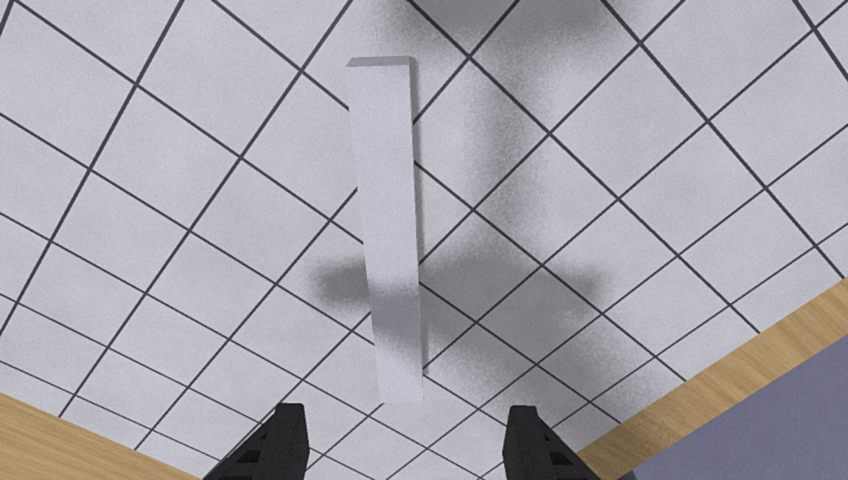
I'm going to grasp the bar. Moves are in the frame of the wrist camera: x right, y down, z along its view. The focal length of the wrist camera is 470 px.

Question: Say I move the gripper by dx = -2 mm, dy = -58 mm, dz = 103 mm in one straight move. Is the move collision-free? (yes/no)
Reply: no

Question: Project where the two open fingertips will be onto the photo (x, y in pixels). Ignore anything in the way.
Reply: [357, 222] and [464, 224]
